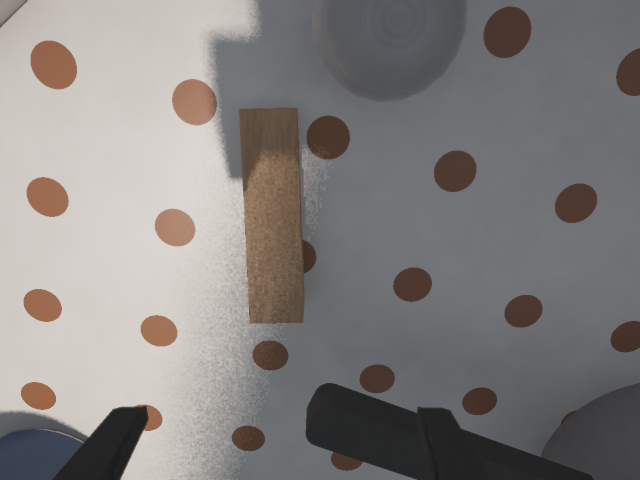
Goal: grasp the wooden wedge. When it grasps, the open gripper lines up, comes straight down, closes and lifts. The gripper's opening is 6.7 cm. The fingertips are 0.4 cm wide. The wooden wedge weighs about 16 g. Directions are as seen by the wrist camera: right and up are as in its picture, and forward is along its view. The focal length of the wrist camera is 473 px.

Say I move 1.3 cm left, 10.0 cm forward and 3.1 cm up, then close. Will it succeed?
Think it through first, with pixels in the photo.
Open fingertips: (197, 266) and (343, 267)
Their height above the table: 0.7 cm
Way in: clear.
The fingers overlap it by 1.0 cm from their tips.
Width at the pads: 2.3 cm
Once gripped, the pads press on it head-on.
Weight: about 16 g
Center of mass: (274, 241), 1.3 cm horizontally from the middle of where it's gripped
The pads can hold that.
Answer: Yes

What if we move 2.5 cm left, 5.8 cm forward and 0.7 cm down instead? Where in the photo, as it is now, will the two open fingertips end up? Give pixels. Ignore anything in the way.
(136, 374) and (316, 375)

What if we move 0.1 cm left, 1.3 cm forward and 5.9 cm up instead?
(163, 180) and (404, 180)

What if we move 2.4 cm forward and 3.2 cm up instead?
(176, 278) and (400, 278)
